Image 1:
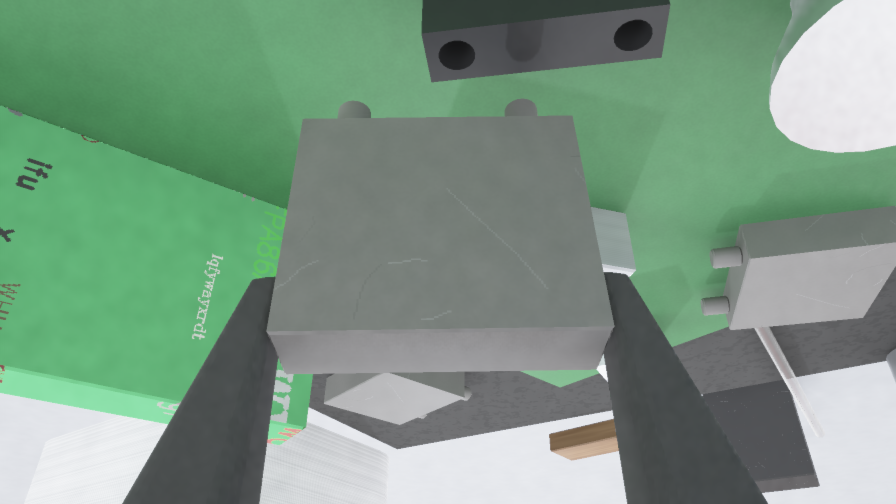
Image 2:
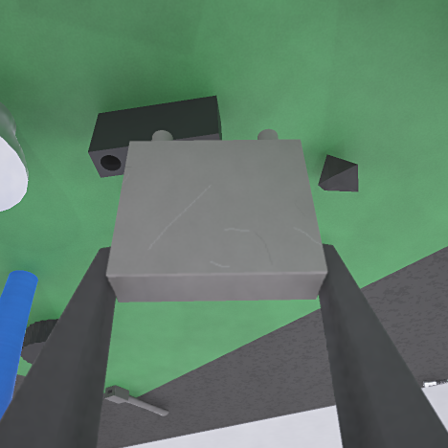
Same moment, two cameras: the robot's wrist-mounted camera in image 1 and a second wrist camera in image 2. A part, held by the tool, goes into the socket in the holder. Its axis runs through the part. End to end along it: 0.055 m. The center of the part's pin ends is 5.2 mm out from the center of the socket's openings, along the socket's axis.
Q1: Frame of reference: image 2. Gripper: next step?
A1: Tilt the part's tail end 3 degrees nearer to the camera, pivoting on its leading end. Roll it 8 degrees anticlockwise, as seen from its tail end. Shift the part 1.90 cm to the left and 1.35 cm further from the camera. Then guide it straight in.

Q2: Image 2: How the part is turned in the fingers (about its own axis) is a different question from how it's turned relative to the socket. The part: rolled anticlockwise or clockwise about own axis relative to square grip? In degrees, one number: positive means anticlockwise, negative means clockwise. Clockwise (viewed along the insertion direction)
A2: 0

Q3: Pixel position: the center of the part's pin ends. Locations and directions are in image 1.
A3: [437, 110]

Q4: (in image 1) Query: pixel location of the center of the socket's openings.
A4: [543, 45]

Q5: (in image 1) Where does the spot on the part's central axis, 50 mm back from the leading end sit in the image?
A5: [440, 326]

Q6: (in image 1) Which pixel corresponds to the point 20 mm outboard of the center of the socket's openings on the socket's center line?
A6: [552, 121]

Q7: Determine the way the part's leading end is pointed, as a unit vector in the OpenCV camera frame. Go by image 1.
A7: [-0.01, -0.80, 0.60]

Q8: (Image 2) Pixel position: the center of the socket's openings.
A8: [156, 156]

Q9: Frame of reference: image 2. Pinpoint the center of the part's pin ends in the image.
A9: [215, 136]

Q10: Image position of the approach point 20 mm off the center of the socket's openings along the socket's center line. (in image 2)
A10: [153, 197]

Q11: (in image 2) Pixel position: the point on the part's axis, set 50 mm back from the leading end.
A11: [217, 272]

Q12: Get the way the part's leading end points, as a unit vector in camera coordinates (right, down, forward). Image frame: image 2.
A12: [-0.01, -0.80, 0.60]

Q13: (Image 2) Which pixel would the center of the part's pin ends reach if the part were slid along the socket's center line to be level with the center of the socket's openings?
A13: [214, 126]

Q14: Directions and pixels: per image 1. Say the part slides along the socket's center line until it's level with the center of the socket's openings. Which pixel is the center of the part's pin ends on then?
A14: [438, 92]

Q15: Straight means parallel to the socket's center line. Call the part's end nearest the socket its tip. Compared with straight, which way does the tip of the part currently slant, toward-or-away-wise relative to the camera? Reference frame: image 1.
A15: Away from the camera

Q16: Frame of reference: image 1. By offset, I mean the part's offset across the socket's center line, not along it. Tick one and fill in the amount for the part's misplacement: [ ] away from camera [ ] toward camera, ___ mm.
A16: Away from camera, 9.8 mm

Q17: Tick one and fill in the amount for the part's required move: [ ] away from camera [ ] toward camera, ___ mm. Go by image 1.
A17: Toward camera, 9.8 mm
